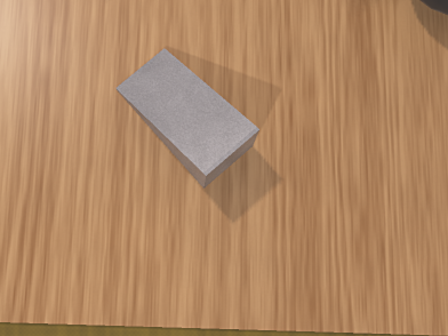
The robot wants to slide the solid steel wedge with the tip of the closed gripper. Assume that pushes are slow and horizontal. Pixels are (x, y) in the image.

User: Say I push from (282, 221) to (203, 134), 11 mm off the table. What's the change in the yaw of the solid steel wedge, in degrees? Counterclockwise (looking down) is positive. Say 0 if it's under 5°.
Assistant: 0
